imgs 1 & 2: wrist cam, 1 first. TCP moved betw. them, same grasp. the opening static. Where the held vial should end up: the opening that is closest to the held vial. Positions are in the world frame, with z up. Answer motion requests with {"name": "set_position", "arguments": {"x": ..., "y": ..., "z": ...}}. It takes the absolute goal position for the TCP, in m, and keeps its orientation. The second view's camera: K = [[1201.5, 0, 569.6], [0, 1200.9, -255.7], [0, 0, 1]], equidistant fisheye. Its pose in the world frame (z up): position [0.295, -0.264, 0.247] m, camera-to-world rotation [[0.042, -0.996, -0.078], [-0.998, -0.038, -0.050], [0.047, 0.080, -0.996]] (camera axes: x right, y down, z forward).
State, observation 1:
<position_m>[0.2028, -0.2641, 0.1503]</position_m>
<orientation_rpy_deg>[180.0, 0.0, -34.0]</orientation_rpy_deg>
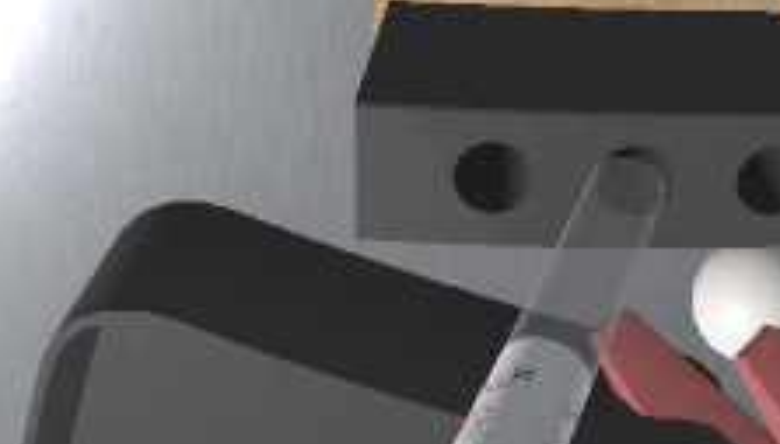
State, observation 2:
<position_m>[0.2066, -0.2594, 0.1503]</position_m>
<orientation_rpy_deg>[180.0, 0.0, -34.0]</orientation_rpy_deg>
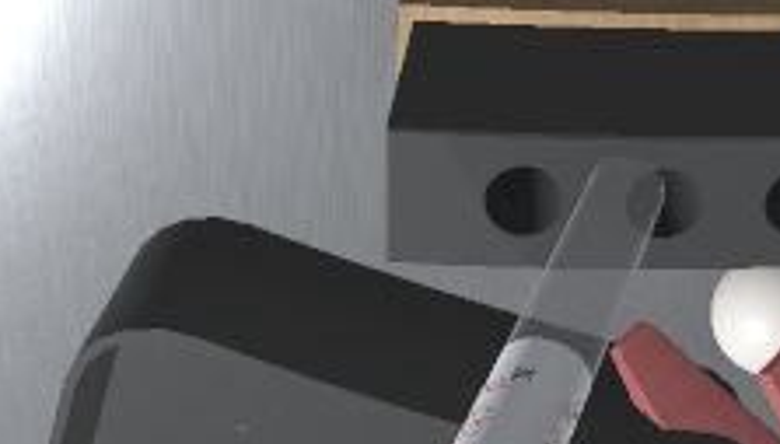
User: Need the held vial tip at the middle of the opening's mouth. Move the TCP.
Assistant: {"name": "set_position", "arguments": {"x": 0.2026, "y": -0.2653, "z": 0.1484}}
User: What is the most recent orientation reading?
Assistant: [180.0, 0.0, -34.0]
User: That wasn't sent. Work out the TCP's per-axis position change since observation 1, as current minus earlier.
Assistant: [0.0038, 0.0047, 0.0000]
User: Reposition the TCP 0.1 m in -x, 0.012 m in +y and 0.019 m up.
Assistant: {"name": "set_position", "arguments": {"x": 0.1066, "y": -0.2474, "z": 0.1693}}
